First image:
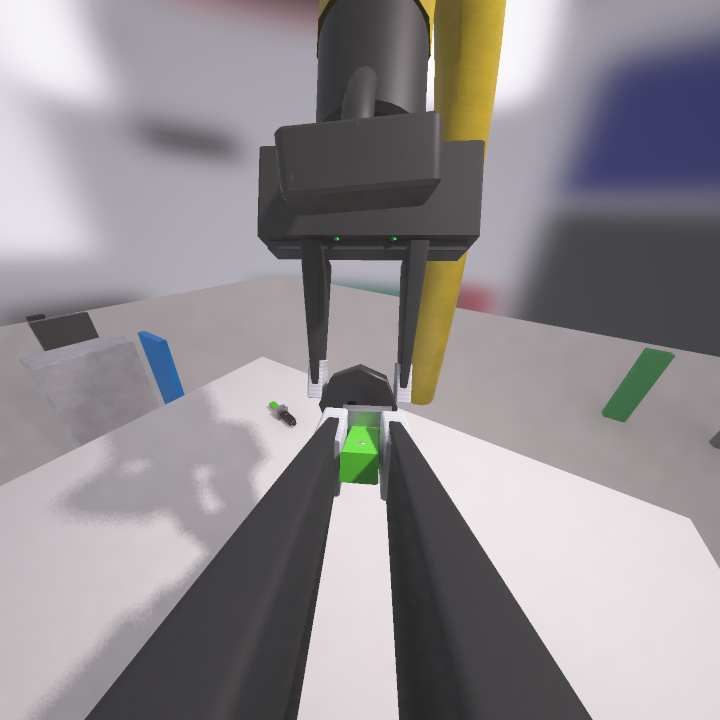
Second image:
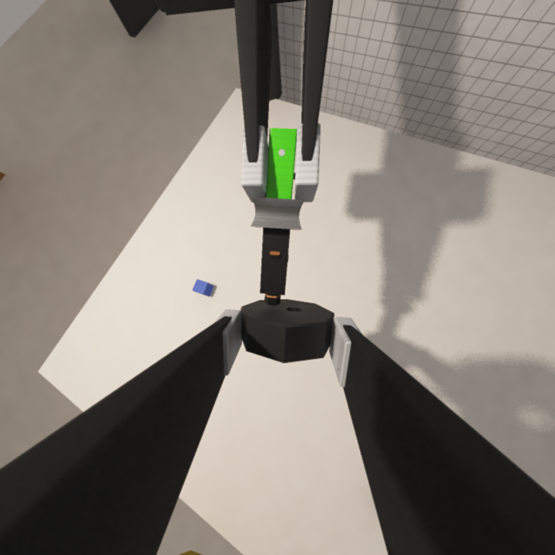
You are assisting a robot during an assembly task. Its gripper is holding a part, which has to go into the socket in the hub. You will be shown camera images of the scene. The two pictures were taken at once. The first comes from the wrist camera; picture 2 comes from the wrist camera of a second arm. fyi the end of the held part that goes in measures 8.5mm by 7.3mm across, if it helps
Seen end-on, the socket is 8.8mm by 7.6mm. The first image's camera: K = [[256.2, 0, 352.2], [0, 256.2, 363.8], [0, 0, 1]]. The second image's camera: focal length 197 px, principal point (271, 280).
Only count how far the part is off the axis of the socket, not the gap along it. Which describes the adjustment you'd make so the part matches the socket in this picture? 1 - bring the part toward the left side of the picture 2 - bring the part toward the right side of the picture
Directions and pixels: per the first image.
1

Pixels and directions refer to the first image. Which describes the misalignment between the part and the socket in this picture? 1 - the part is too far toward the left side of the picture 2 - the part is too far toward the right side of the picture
2
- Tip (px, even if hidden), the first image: (370, 410)
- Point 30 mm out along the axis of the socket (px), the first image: (346, 426)
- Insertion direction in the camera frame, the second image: [-0.04, 0.99, 0.13]
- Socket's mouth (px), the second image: (293, 309)

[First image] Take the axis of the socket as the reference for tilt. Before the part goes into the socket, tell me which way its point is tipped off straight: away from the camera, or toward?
Away

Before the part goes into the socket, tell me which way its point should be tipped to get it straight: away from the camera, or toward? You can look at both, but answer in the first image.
Toward
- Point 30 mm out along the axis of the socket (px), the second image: (297, 250)
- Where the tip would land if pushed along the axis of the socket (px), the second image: (272, 307)
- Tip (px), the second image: (272, 303)
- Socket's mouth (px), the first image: (351, 407)

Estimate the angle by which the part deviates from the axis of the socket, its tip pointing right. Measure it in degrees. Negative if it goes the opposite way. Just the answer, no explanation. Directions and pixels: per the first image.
2.4
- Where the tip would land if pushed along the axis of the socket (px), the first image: (370, 409)
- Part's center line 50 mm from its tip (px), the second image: (279, 201)

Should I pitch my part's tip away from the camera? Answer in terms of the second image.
No.

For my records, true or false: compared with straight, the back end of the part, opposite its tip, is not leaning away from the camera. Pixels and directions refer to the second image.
True
